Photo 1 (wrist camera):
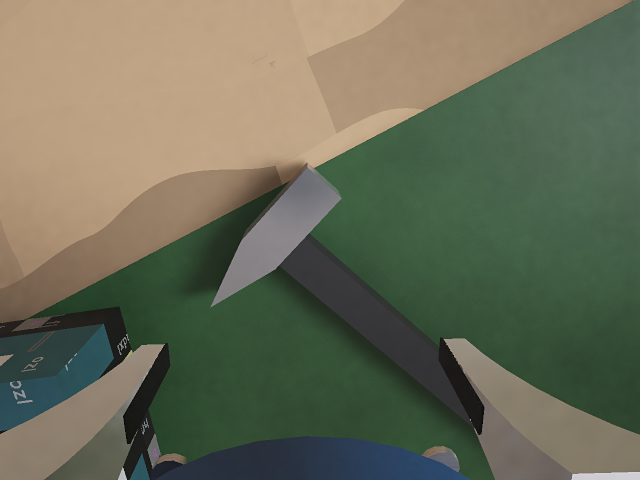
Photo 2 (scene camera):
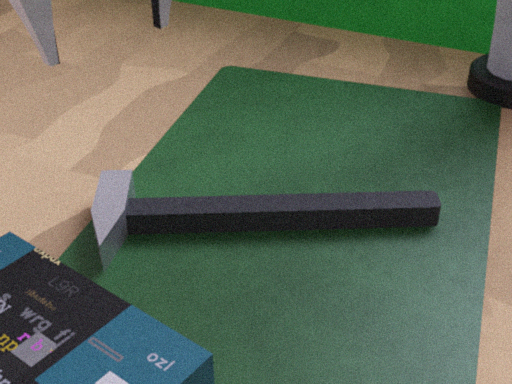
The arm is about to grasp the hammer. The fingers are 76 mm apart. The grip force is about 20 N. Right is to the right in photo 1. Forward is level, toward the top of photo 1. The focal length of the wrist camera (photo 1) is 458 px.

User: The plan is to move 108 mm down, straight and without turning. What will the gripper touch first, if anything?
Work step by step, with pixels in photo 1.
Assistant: Path of the gripper's tip: [305, 351] to [304, 242]
Height above the table: 137 mm to 29 mm
Nothing is in the way.
Answer: Nothing

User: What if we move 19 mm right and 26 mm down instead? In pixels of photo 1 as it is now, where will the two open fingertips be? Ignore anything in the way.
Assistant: [248, 313] and [472, 309]

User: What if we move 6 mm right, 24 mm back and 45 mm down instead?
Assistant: [223, 349] and [417, 346]

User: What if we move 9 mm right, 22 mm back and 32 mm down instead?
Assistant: [225, 362] and [433, 357]

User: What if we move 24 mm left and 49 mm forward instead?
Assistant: [51, 179] and [357, 177]

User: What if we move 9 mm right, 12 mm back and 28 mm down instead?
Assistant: [219, 342] and [438, 338]

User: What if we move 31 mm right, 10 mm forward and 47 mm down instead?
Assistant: [286, 263] and [487, 261]

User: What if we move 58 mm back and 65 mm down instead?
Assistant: [221, 394] and [389, 390]

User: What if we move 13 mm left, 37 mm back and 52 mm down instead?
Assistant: [181, 371] and [366, 367]
